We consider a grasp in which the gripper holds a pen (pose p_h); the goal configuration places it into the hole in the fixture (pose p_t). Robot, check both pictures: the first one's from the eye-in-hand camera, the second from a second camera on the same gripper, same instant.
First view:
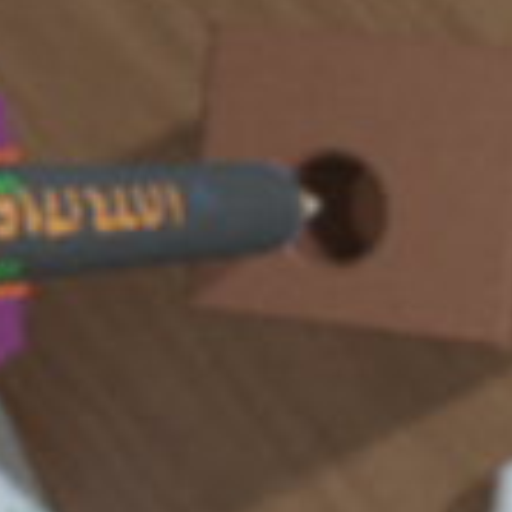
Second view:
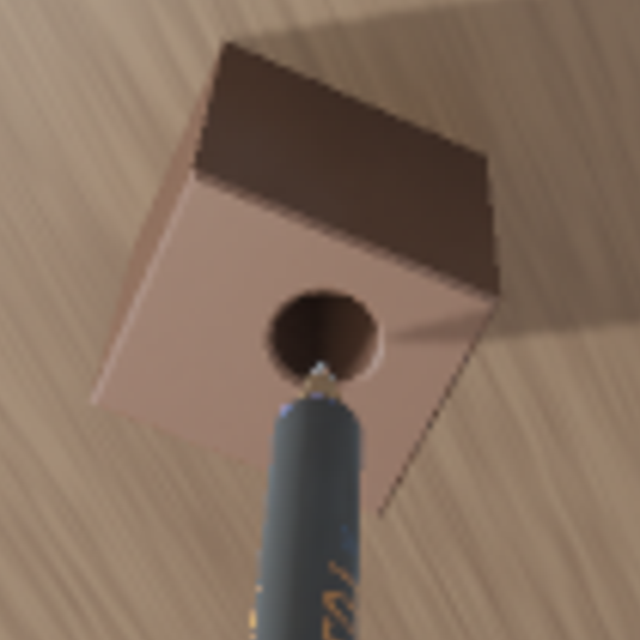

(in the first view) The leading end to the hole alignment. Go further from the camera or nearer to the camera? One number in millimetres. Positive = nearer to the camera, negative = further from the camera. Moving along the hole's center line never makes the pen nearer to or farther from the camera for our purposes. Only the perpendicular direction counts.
0.0
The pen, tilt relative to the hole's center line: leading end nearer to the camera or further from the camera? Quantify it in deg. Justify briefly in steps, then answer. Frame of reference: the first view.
Leading end at (312, 205)
50 mm back along its center line: (117, 216)
If it were straight, that would be at (118, 217)
The difference has a component of 1.4 px further from the camera
At about 10.23 px/mm, that's 1.4 / 10.23 = 0.1 mm
Its tail end leans asin(0.1 / 50) = 0° that way
Answer: 0 degrees
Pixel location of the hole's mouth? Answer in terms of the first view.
(328, 210)
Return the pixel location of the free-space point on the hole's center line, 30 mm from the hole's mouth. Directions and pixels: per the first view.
(226, 217)
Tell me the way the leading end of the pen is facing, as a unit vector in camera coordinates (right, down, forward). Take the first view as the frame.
[0.26, -0.06, 0.96]
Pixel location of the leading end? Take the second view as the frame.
(322, 367)
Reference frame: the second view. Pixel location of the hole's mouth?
(325, 341)
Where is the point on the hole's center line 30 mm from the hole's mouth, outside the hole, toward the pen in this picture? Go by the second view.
(316, 471)
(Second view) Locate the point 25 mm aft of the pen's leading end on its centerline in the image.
(314, 478)
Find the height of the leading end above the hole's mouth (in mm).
5.2
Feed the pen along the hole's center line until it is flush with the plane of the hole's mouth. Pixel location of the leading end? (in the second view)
(323, 346)
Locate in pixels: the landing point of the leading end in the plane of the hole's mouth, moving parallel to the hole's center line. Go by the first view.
(328, 204)
